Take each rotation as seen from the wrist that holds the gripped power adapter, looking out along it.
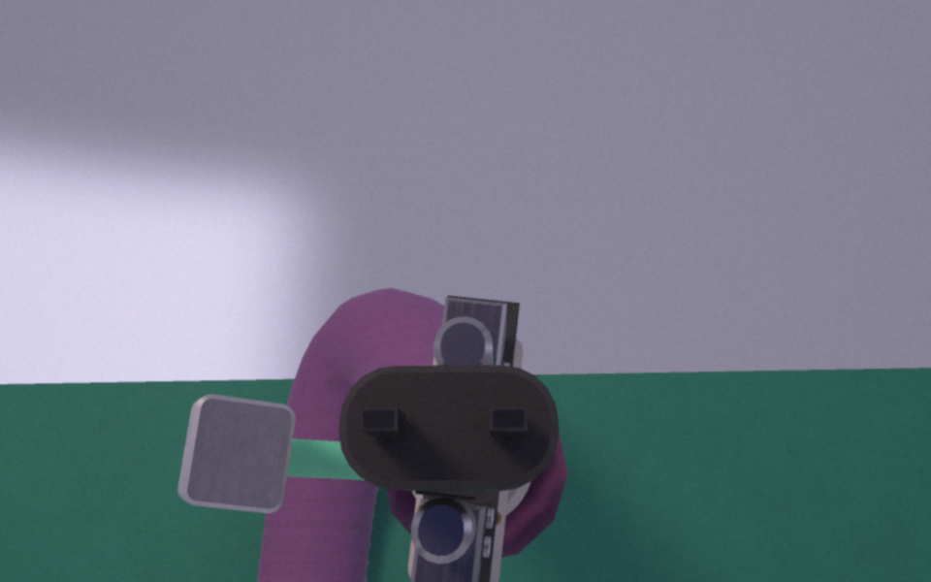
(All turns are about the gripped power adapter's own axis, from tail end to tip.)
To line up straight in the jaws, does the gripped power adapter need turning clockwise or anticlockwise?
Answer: Anticlockwise
